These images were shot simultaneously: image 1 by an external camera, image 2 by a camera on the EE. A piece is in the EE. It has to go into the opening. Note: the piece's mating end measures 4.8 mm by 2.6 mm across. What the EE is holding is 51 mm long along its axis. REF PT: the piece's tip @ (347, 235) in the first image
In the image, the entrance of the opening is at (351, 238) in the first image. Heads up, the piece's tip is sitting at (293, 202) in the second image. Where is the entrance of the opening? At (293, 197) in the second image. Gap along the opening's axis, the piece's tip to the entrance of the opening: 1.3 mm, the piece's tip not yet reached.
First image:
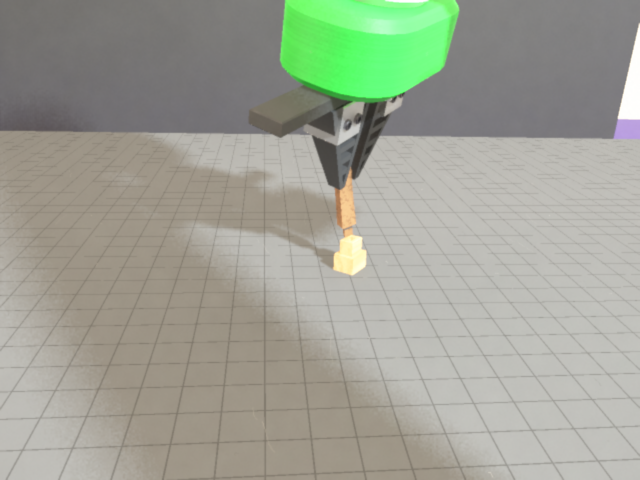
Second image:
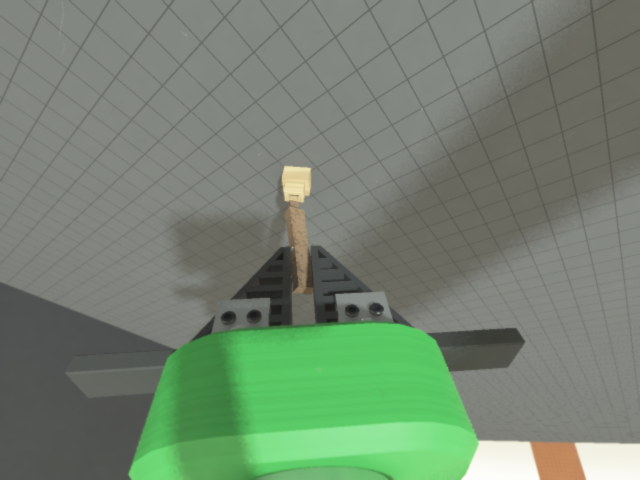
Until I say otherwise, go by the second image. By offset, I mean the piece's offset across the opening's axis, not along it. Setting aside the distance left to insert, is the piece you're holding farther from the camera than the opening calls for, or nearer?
Farther

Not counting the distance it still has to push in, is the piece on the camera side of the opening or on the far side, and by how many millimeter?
On the far side, 2 mm.

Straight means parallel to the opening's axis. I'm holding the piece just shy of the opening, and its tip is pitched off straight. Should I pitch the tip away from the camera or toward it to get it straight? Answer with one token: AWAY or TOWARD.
TOWARD

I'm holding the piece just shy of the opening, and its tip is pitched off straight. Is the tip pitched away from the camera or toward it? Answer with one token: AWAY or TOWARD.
AWAY

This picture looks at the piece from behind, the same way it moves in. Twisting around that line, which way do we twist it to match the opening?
Counterclockwise.

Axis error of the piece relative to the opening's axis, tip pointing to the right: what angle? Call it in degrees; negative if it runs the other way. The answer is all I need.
-13.8
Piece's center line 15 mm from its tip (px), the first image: (345, 210)
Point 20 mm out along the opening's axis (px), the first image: (353, 201)
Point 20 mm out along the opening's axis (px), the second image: (286, 227)
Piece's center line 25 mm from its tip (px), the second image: (298, 241)
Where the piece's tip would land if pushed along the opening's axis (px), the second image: (293, 200)
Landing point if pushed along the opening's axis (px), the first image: (347, 237)

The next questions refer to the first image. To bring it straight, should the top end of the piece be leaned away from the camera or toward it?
Lean it 12.5 degrees away from the camera.
